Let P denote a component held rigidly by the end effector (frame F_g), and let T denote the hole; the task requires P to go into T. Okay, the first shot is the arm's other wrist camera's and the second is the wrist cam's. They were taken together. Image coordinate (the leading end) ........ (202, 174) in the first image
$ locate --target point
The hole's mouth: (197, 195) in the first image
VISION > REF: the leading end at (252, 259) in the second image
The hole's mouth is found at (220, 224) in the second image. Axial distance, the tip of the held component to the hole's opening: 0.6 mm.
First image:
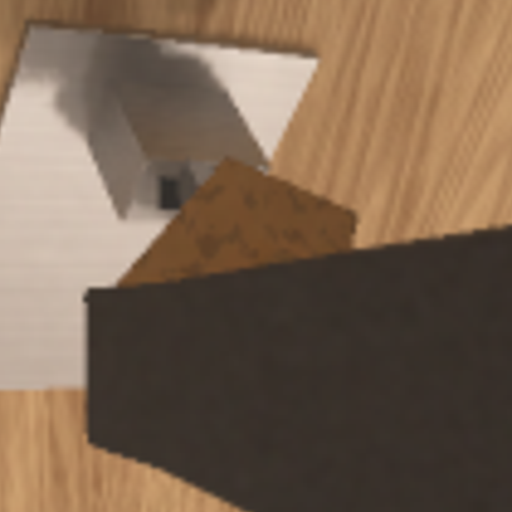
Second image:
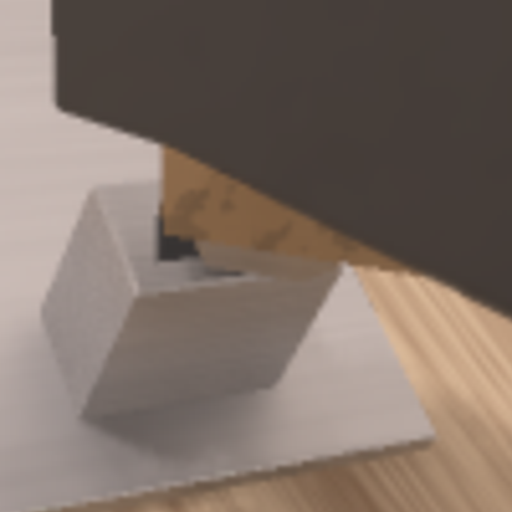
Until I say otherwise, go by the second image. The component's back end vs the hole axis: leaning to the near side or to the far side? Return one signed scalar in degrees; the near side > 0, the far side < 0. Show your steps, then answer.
Leading end at (252, 259)
10 mm back along its center line: (292, 181)
If it were straight, that would be at (292, 181)
The difference has a component of 0.0 px to the near side
At about 8.88 px/mm, that's 0.0 / 8.88 = 0.0 mm
Its back end leans asin(0.0 / 10) = 0° that way
So: 0

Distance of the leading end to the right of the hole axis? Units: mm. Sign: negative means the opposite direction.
3.6

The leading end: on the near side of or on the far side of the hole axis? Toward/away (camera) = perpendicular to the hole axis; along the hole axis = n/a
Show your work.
The second image: leading end at (252, 259), hole at (220, 224)
The first image: leading end at (202, 174), hole at (197, 195)
Let g be the gap along the axis, d the offset away from the second image's camera, and s the offset to the right in the second image
s ≈ 3.6 mm
In the second image it looks -1.4 mm out along the axis: 0.69 g + 0.72 d - 0.01 s = -1.4
In the first image it looks 1.9 mm across the axis (right is positive): -0.99 d - 0.13 s = 1.9
Solving: g = 0.5 mm, d = -2.4 mm
So: near side

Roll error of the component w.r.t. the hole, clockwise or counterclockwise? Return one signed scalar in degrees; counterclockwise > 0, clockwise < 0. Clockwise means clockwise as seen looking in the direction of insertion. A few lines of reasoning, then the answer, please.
Across its leading end, its midline runs from (205, 251) to (298, 267)
Matched to the hole, that would run from (208, 264) to (294, 254)
So it's rolled about 19° clockwise
So: -19
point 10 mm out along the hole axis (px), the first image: (222, 245)
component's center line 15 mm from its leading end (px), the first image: (242, 251)
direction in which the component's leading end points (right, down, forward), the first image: [-0.35, -0.75, 0.57]
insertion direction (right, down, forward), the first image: [-0.35, -0.75, 0.57]
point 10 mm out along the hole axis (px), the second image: (258, 146)
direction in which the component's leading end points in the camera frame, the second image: [-0.33, 0.72, 0.62]
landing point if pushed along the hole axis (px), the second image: (250, 263)
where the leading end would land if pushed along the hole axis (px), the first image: (200, 171)
